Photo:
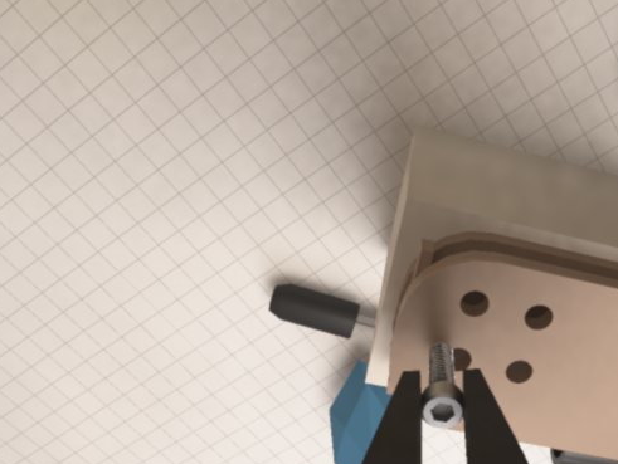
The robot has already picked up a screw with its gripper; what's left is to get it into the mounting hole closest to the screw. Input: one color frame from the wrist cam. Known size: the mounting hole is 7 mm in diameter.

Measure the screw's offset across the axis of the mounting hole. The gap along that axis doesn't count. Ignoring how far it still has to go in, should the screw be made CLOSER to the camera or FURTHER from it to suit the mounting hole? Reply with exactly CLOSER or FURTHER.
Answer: FURTHER

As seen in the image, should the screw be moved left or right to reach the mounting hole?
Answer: Right

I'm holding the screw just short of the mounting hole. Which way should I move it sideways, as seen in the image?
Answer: Right.
